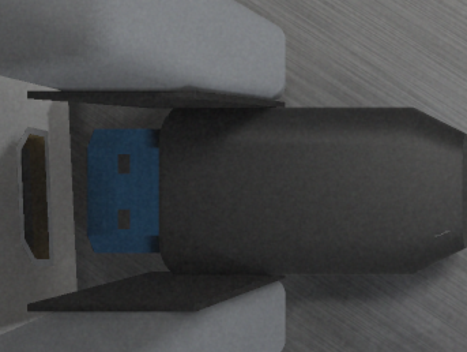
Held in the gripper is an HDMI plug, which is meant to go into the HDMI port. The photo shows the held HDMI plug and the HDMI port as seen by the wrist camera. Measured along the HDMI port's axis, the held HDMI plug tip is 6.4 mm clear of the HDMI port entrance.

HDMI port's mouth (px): [34, 196]
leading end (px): [94, 190]
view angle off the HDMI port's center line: 58°
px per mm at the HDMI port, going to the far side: 5.1
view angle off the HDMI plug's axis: 67°
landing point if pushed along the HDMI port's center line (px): [41, 197]
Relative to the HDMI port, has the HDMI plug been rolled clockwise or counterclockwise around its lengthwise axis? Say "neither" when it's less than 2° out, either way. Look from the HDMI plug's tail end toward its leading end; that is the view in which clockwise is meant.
counterclockwise
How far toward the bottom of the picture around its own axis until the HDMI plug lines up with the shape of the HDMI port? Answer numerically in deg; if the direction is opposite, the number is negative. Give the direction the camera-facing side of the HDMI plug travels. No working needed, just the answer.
-7
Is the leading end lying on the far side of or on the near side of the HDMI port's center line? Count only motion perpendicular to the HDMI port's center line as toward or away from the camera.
far side
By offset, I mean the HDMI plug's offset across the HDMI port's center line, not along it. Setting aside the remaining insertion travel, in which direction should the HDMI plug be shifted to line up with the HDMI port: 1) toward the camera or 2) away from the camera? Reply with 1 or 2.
1
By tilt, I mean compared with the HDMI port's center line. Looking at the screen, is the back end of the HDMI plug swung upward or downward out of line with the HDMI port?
downward
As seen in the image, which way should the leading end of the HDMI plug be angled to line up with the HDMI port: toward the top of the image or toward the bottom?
bottom
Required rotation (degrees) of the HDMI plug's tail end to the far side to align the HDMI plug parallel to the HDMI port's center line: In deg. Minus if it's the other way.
-6
